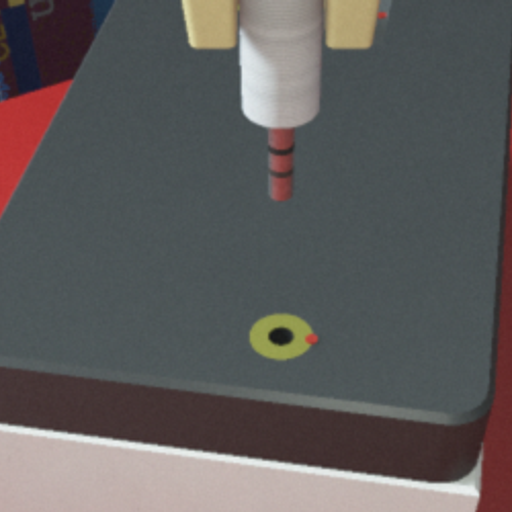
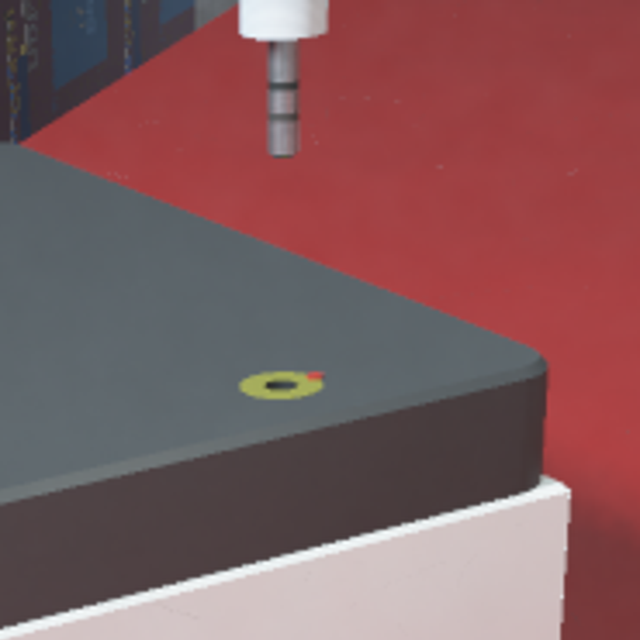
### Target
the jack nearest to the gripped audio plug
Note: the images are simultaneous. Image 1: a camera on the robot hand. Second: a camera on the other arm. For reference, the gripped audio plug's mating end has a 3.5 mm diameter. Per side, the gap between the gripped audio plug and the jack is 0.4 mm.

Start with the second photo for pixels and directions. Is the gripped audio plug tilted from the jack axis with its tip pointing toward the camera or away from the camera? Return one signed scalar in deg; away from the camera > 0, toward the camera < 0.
0
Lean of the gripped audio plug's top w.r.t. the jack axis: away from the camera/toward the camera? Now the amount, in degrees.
0°
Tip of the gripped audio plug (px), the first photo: [281, 195]
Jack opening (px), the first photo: [281, 336]
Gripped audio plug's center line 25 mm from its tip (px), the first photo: [281, 22]
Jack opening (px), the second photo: [281, 385]
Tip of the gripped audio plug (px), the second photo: [283, 156]
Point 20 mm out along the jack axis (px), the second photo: [281, 222]
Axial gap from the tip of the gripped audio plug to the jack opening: 27.7 mm
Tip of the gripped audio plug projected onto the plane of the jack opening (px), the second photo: [282, 385]
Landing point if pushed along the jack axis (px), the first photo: [281, 337]
